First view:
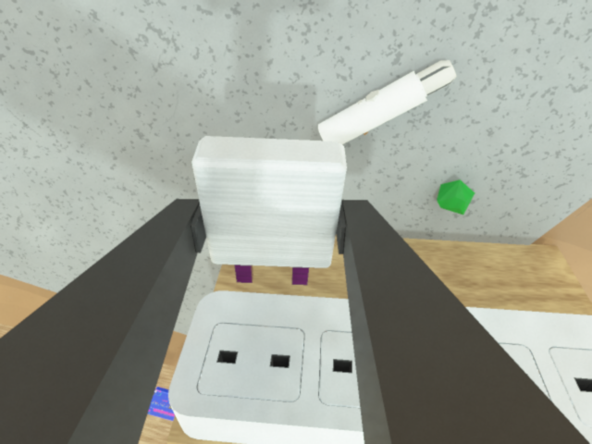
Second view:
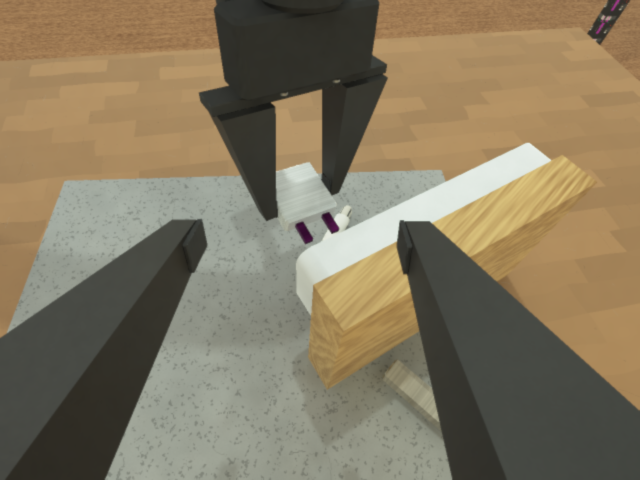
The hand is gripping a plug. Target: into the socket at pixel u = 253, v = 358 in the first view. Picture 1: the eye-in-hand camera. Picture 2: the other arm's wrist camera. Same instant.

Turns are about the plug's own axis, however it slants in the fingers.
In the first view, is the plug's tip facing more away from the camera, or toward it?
away
